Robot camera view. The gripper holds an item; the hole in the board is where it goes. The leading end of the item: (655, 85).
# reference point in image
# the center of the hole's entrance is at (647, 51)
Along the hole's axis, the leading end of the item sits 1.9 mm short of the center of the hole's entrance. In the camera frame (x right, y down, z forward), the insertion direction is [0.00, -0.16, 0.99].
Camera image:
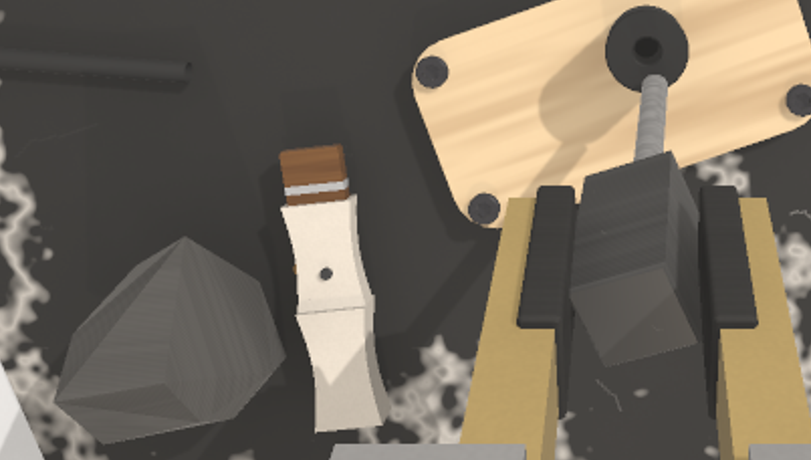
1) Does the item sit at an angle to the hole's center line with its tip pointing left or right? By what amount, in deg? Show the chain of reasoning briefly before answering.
Tip at (655, 85)
50 mm back along its center line: (640, 243)
If it were straight, that would be at (661, 127)
The difference has a component of 20.1 px left
At about 6.82 px/mm, that's 20.1 / 6.82 = 2.9 mm
Its rear end leans asin(2.9 / 50) = 3° that way, so its tip points right
Final answer: right, 3°
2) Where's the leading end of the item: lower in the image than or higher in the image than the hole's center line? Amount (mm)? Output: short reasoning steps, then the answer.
Tip at (655, 85), hole at (647, 51)
Gap along the axis ≈ 1.9 mm
Pushed straight in, it lands at (654, 84)
Its miss has a component of 33.0 px toward the bottom of the picture
Scale that way ≈ 5.19 px/mm
Offset = 33.0 / 5.19 = 6.4 mm
Final answer: lower, 6.4 mm
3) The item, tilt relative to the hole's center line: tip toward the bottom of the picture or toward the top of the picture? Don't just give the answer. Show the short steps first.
Tip at (655, 85)
50 mm back along its center line: (640, 243)
If it were straight, that would be at (661, 127)
The difference has a component of 120.7 px toward the bottom of the picture
At about 6.67 px/mm, that's 120.7 / 6.67 = 18.1 mm
Its rear end leans asin(18.1 / 50) = 21° that way, so its tip points toward the top of the picture
Final answer: up
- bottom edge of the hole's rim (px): (647, 65)
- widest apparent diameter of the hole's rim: 27 px
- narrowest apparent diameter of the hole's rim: 27 px
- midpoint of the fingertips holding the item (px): (637, 231)
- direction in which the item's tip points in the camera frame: [0.06, -0.50, 0.86]
